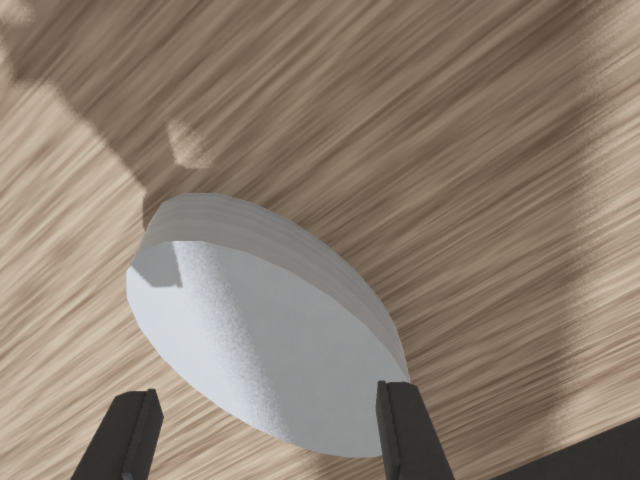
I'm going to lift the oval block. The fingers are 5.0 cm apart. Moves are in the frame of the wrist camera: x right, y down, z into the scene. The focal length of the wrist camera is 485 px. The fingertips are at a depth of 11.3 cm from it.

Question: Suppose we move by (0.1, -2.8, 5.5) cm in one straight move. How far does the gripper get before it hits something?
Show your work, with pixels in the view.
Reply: Path of the gripper's tip: (268, 398) to (287, 264)
Height above the table: 6.1 cm to 0.0 cm
After 3.5 cm, a finger hits the oval block at (193, 299).
Answer: About 3.5 cm

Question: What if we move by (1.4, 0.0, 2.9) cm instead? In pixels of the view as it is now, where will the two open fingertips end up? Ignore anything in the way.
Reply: (241, 368) and (411, 362)

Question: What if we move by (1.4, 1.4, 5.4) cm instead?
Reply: (252, 390) and (398, 384)

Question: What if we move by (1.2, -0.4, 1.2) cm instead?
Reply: (221, 369) and (416, 363)

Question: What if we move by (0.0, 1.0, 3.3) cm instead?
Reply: (196, 398) and (363, 392)

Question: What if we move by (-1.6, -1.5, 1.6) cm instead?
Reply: (121, 324) and (310, 318)
